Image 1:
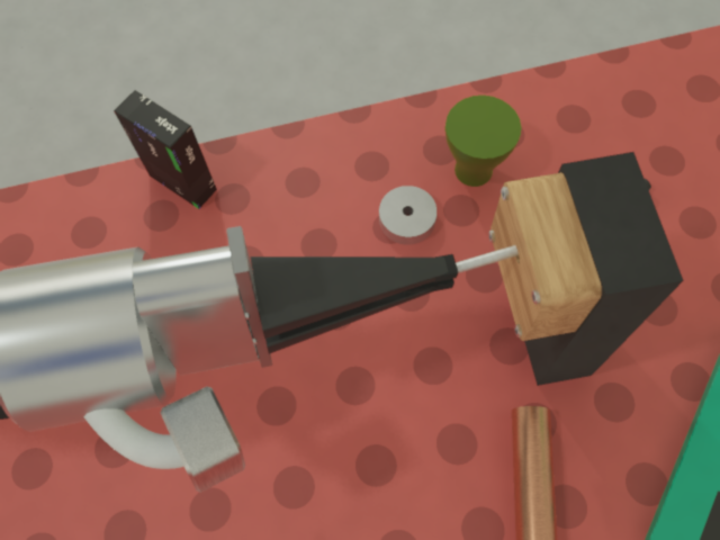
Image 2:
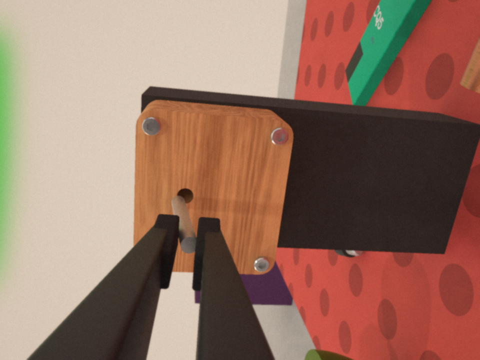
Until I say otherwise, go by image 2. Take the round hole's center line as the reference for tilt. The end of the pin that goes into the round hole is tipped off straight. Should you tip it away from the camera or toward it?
toward

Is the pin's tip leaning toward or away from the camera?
It's leaning away from the camera.

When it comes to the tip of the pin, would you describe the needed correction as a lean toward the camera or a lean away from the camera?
Toward

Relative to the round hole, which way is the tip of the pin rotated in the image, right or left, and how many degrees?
Left, 6.1 degrees

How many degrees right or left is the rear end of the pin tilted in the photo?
6.1° right.

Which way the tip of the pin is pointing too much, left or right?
It points too much to the left.

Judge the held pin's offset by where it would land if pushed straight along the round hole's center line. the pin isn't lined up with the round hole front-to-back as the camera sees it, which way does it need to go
forward, toward the camera

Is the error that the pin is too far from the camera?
Yes

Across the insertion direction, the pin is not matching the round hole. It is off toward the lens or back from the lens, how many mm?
Back from the lens, 2.4 mm.

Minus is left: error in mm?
-2.5 mm

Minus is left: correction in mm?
2.5 mm

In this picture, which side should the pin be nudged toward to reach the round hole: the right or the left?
It should be nudged toward the right.
